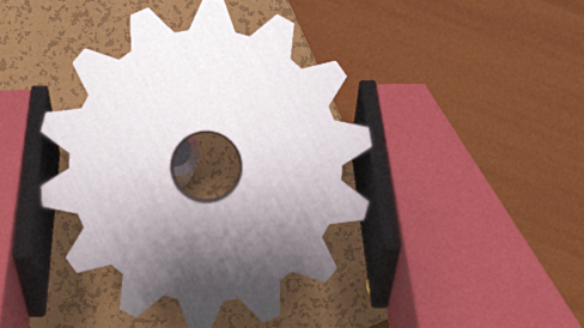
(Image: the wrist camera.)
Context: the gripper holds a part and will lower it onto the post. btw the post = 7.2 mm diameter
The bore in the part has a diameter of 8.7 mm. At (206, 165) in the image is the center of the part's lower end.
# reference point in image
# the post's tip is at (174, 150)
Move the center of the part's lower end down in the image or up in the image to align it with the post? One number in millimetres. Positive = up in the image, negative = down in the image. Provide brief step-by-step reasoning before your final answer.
Leading end at (206, 165), post at (174, 150)
Gap along the axis ≈ 13.1 mm
Pushed straight on, it lands at (202, 176)
Its miss has a component of 26.4 px down in the image
Scale that way ≈ 6.93 px/mm
Offset = 26.4 / 6.93 = 3.8 mm
Answer: 3.8
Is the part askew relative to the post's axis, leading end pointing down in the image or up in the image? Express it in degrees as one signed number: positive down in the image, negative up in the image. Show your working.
Leading end at (206, 165)
10 mm back along its center line: (206, 166)
If it were straight, that would be at (210, 155)
The difference has a component of 10.7 px down in the image
At about 8.13 px/mm, that's 10.7 / 8.13 = 1.3 mm
Its top leans asin(1.3 / 10) = 7° that way, so its leading end points up in the image
Answer: -7
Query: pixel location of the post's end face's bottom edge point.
(174, 166)
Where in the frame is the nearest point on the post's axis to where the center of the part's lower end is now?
(176, 136)
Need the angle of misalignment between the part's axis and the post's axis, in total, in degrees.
8
